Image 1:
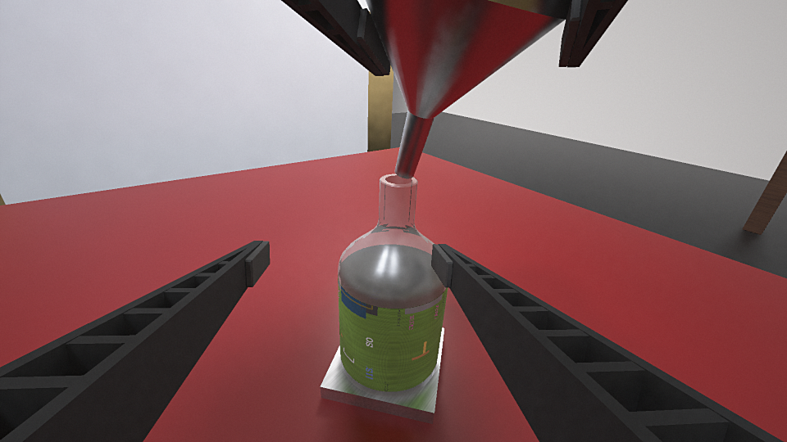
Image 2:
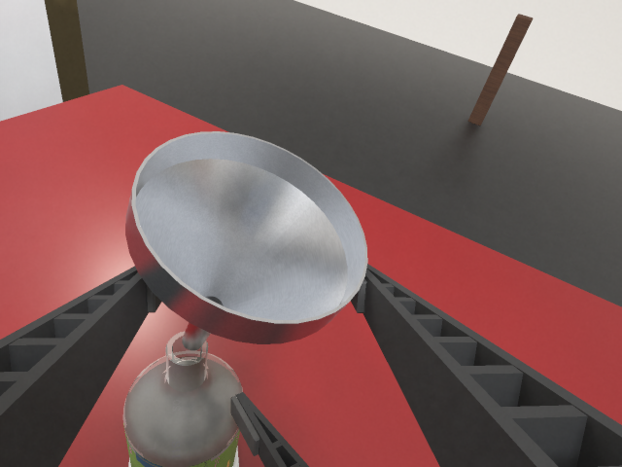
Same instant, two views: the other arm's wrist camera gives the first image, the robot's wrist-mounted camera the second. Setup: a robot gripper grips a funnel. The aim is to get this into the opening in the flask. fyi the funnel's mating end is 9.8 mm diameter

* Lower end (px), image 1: [404, 173]
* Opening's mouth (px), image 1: [398, 179]
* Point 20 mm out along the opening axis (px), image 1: [401, 128]
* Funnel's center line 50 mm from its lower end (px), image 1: [443, 35]
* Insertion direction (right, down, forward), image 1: [-0.05, 0.89, 0.44]
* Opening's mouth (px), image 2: [187, 347]
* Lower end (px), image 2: [192, 340]
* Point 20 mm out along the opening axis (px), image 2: [187, 312]
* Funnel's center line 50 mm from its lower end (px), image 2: [234, 264]
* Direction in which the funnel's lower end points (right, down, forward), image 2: [-0.43, 0.62, 0.66]
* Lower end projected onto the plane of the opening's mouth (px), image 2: [192, 345]
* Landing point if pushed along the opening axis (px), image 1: [403, 179]
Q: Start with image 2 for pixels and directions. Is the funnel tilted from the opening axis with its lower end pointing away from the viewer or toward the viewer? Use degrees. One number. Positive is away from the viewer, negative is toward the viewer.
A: 9
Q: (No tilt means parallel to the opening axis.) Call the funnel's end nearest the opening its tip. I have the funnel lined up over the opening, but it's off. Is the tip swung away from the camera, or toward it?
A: Away from the camera.
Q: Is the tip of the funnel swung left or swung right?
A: It's swung left.
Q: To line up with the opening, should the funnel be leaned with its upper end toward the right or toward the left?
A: Its upper end should be leaned toward the left.
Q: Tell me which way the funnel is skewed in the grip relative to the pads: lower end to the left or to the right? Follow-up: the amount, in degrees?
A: Left, 20°
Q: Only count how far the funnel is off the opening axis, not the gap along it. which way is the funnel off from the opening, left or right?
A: right
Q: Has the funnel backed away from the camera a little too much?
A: Yes
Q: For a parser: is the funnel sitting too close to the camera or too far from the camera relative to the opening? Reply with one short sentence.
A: It is too far from the camera.
